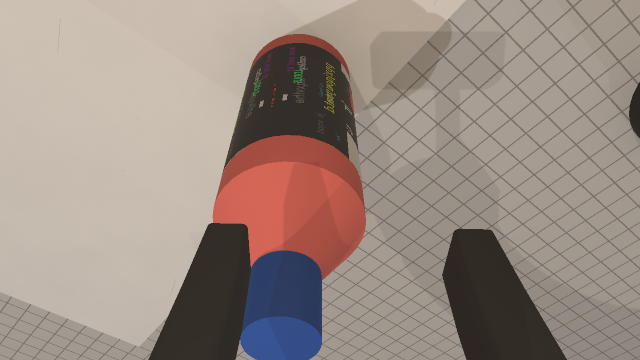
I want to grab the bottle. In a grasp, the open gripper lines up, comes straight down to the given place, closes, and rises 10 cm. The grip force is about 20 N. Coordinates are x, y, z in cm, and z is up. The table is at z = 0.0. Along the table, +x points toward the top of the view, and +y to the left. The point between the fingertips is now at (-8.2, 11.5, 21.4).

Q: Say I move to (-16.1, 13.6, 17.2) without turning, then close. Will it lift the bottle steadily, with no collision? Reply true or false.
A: false

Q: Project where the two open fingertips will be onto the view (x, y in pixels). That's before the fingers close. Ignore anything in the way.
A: (225, 314) and (344, 316)

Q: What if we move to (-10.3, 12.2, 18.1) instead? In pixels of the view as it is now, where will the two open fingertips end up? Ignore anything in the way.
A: (245, 223) and (394, 226)
